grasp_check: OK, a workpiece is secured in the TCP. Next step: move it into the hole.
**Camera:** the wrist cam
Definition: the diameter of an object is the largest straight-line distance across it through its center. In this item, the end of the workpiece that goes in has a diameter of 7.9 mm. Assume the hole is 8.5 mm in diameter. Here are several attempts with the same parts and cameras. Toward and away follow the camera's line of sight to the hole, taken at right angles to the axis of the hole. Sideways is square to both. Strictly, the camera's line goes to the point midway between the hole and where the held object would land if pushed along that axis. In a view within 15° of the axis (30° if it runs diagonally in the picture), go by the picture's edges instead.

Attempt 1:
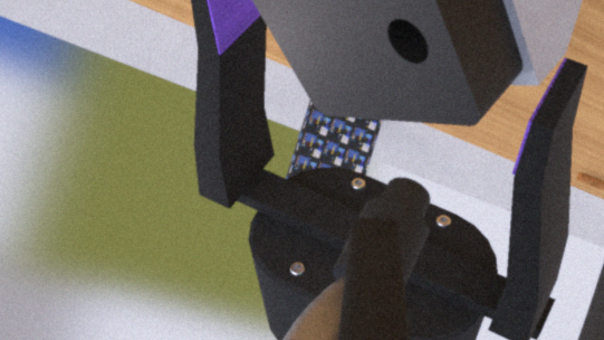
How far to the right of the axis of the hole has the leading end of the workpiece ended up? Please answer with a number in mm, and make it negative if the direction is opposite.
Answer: +17.3
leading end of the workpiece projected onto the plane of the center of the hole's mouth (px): (464, 127)

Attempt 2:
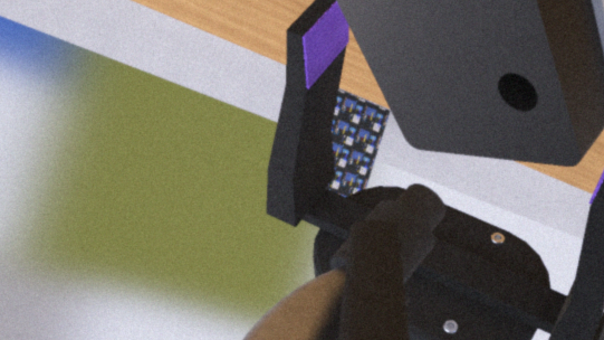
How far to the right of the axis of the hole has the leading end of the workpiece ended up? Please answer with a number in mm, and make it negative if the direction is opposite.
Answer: 0.0
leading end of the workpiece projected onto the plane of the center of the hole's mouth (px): (517, 92)
